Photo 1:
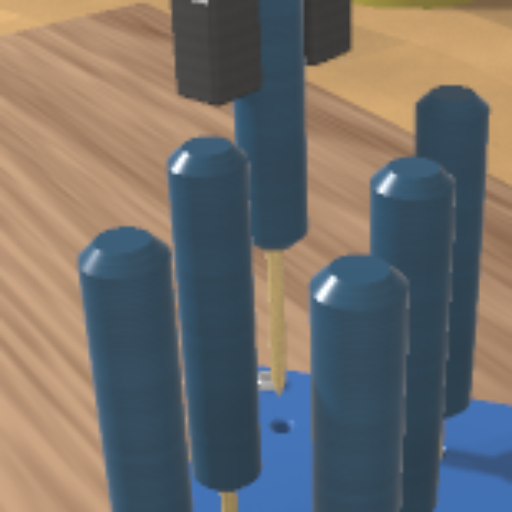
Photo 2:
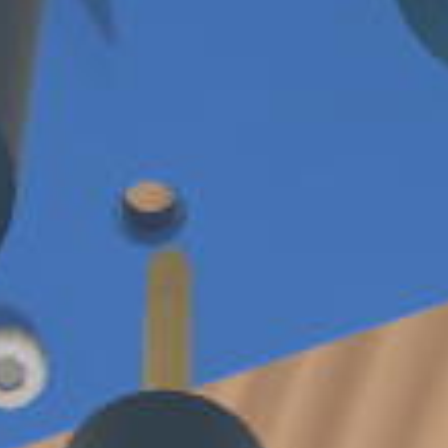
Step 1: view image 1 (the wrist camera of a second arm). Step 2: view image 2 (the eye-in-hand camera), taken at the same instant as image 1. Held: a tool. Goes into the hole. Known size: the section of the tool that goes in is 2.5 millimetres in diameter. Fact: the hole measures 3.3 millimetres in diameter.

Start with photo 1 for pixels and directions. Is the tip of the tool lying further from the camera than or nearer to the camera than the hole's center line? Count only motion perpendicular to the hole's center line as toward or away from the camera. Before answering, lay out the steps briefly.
Photo 1: leading end at [279, 395], hole at [281, 425]
Photo 2: leading end at [170, 246], hole at [149, 211]
Let g be the gap along the axis, d the offset away from photo 1's camera, and s the offset to the right in photo 1
s ≈ -0.3 mm
In photo 1 it looks 4.9 mm out along the axis: 0.81 g + 0.59 d = 4.9
In photo 2 it looks 1.3 mm across the axis (right is positive): -0.75 d - 0.66 s = 1.3
Solving: g = 7.1 mm, d = -1.5 mm
So: nearer
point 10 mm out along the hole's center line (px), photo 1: [280, 376]
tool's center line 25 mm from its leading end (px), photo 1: [275, 262]
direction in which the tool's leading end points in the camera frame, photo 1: [0.04, 0.78, 0.63]
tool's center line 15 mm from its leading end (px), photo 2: [167, 355]
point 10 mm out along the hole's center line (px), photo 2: [146, 277]
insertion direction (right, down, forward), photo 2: [0.06, -0.28, 0.96]
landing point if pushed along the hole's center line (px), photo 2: [171, 200]
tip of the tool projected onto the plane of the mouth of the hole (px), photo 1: [280, 430]
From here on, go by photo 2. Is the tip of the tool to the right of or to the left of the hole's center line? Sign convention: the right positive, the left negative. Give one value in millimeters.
1.3
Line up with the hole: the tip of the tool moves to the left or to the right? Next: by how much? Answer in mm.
1.3 mm left
